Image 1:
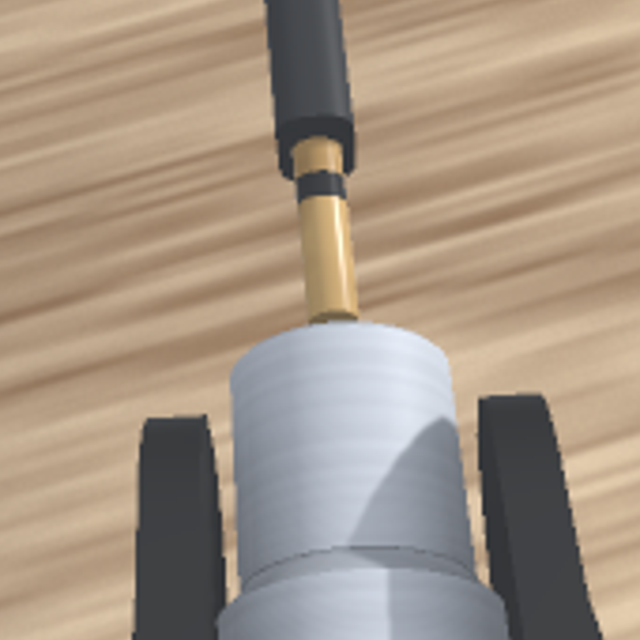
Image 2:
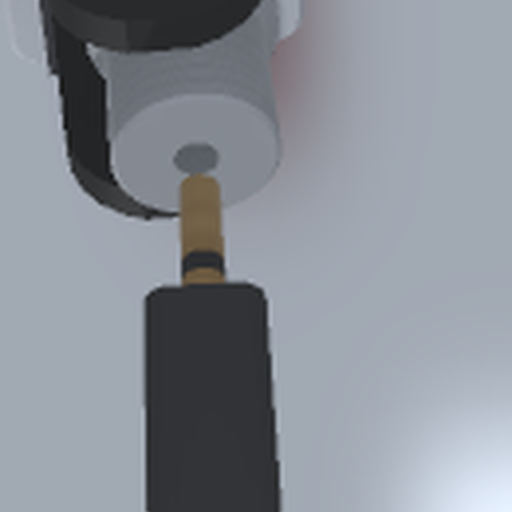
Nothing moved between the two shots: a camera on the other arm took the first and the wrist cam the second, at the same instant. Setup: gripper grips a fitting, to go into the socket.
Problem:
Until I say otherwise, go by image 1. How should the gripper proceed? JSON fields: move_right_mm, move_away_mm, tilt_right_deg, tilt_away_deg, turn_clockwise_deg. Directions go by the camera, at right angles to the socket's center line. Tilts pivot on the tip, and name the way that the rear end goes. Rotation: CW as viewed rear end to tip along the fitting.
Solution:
{"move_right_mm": 0.1, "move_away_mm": 0.0, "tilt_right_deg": 1, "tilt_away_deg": 3, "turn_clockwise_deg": 0}

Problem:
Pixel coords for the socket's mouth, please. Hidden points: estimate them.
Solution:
[339, 370]

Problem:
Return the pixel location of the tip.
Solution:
[333, 321]

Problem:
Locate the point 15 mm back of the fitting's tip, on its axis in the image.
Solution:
[314, 126]

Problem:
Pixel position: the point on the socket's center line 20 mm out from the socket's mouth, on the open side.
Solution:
[316, 113]

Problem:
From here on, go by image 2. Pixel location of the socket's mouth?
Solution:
[196, 159]

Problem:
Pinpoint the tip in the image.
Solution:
[199, 188]

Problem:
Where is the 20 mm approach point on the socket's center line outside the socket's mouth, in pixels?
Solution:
[216, 343]

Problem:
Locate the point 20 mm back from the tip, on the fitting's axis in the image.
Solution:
[208, 376]

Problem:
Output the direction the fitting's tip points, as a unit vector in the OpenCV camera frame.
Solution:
[0.03, -0.72, 0.69]

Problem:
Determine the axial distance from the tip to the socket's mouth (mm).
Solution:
3.5 mm

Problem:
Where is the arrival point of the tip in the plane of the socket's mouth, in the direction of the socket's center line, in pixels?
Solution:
[196, 158]

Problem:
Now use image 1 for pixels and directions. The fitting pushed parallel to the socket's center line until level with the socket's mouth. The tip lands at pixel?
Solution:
[337, 370]
